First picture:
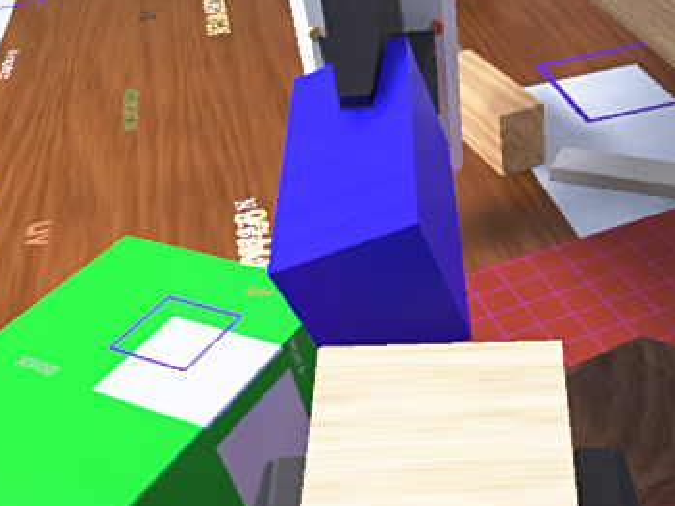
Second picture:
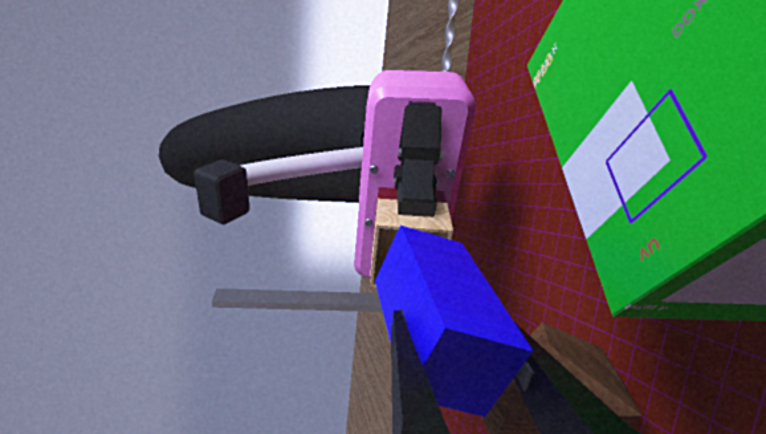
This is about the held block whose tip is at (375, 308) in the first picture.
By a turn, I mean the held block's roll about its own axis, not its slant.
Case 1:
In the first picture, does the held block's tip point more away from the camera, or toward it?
toward

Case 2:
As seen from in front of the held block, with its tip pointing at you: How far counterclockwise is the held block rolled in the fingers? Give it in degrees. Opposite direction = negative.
17

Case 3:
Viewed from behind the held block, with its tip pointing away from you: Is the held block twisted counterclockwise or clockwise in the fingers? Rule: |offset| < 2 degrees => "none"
clockwise
